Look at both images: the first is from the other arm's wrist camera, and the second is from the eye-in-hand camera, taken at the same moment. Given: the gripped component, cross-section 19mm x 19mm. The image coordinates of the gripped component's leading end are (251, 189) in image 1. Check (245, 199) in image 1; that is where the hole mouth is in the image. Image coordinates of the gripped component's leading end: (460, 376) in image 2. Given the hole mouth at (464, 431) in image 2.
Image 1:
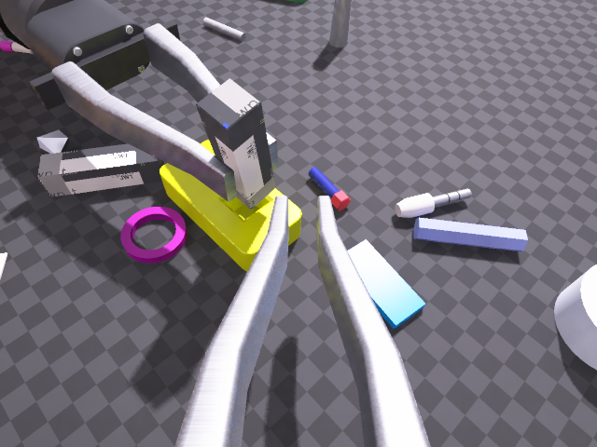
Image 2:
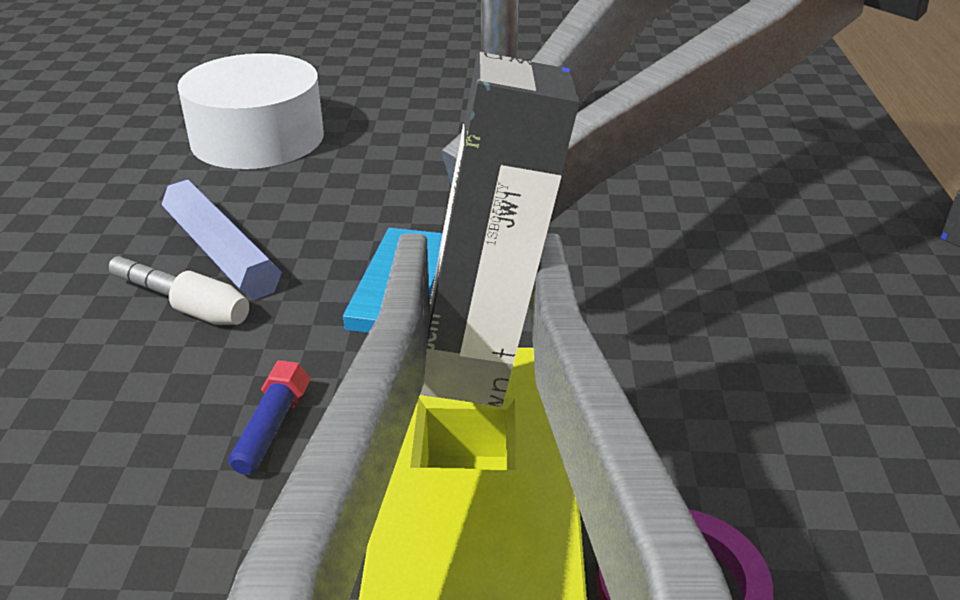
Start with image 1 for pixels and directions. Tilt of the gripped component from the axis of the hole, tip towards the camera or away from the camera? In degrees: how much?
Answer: Away, 10.7 degrees
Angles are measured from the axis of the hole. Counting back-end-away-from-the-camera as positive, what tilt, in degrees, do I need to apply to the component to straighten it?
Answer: 10.7 degrees
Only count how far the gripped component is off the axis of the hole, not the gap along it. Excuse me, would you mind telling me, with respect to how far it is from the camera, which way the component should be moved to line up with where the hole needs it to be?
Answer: Farther from the camera
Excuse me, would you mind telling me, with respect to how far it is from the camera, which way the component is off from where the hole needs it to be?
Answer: Too near the camera
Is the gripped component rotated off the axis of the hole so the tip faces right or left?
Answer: Right
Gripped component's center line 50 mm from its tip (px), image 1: (237, 135)
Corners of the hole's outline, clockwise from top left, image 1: (222, 198), (247, 181), (269, 199), (243, 218)
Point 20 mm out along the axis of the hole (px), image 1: (243, 176)
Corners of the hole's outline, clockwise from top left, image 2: (426, 401), (506, 403), (506, 463), (419, 461)
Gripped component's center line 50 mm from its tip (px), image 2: (503, 180)
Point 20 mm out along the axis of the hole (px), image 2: (463, 366)
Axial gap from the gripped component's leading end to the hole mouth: 12.6 mm
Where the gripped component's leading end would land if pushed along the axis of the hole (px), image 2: (461, 416)
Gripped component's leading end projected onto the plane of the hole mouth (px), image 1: (253, 203)
